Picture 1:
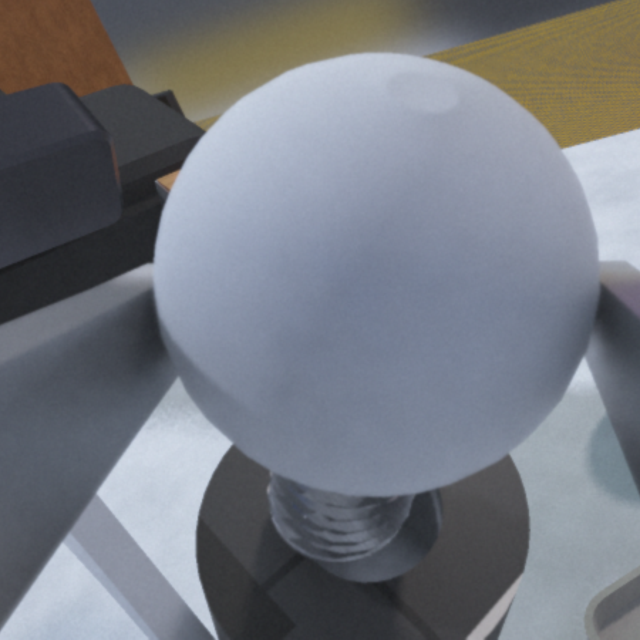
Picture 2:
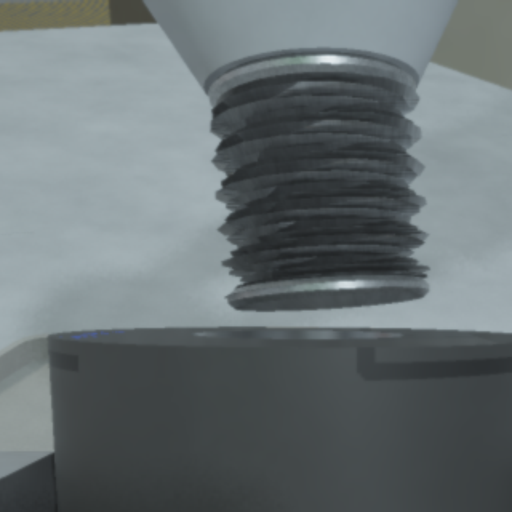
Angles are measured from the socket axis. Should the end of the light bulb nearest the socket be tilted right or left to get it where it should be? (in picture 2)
left

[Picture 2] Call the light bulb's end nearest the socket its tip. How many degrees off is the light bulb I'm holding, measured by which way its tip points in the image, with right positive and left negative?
4°

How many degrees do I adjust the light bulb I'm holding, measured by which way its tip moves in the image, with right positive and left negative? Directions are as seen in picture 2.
-4°

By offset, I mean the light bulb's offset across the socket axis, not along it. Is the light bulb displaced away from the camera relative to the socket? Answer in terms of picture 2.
No

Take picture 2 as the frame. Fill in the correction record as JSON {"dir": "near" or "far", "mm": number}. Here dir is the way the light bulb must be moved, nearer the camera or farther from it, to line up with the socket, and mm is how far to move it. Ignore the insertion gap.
{"dir": "far", "mm": 4.4}

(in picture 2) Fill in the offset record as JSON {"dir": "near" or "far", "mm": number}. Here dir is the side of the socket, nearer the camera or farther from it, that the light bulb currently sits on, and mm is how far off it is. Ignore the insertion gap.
{"dir": "near", "mm": 4.4}

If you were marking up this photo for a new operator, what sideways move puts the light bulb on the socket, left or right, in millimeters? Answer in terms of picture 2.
Left, 3.8 mm

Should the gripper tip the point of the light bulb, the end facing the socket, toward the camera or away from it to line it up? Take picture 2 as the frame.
Away from it

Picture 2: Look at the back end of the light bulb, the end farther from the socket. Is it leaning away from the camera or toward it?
Away

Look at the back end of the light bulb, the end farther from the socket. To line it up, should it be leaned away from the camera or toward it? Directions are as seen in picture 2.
Toward it
